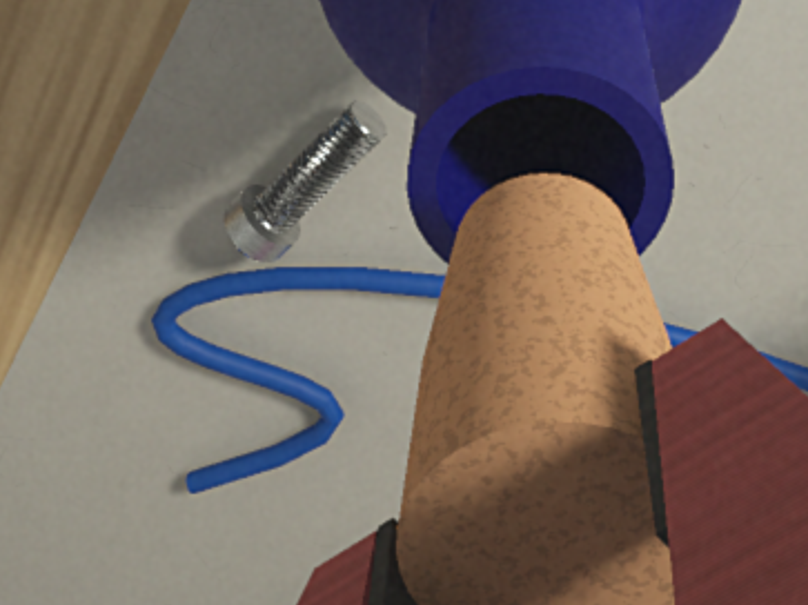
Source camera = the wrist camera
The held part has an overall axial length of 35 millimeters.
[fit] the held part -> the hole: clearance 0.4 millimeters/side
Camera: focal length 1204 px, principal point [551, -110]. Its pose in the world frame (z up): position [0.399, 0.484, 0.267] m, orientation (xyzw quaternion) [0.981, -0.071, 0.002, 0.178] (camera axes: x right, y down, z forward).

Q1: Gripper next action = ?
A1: It's lined up and straight, so slide it straight in.
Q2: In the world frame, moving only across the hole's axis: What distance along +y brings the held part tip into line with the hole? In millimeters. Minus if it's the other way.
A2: 0.0
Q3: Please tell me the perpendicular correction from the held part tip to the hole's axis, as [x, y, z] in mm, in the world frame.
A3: [0.1, 0.0, 0.0]
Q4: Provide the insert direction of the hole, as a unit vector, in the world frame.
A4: [0.00, 0.00, -1.00]
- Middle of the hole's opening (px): [541, 185]
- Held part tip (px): [542, 248]
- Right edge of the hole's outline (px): [645, 181]
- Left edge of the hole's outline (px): [436, 189]
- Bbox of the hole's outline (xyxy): [436, 94, 645, 271]
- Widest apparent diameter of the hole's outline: 209 px
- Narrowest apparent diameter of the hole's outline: 177 px
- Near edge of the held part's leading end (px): [540, 174]
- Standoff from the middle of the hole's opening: 10.9 mm
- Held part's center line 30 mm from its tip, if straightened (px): [551, 495]
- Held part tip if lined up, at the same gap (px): [543, 248]
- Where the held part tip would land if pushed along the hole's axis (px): [540, 185]
